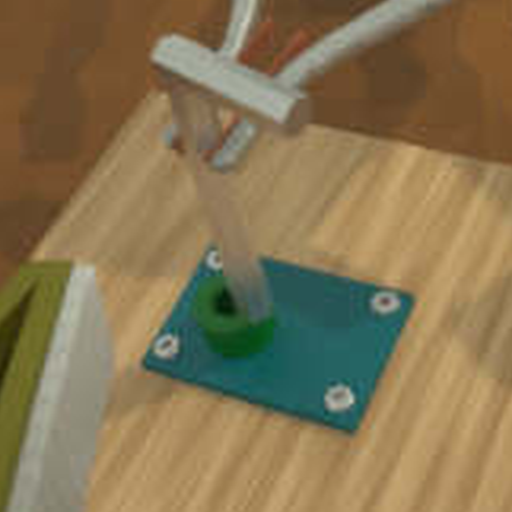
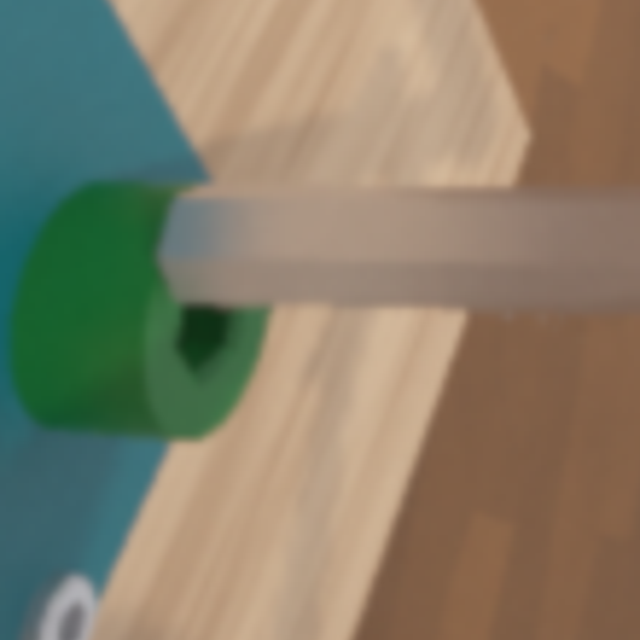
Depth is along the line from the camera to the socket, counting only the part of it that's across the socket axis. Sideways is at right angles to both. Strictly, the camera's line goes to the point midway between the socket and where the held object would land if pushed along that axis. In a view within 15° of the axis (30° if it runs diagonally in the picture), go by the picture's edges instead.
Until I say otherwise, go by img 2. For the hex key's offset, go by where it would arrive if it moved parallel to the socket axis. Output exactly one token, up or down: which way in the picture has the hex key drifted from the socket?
up

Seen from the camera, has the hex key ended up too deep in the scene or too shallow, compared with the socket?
Too shallow

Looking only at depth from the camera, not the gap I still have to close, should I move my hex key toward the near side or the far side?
Toward the far side.

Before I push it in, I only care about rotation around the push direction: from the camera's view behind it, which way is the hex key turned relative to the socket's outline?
Clockwise

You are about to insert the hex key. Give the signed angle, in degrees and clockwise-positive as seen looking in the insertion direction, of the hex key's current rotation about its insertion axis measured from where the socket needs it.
+13°

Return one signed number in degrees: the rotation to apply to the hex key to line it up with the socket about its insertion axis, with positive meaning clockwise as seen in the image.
-13

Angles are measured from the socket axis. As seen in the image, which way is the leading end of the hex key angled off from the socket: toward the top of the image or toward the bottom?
bottom

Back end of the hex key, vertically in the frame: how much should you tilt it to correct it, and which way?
2°, down
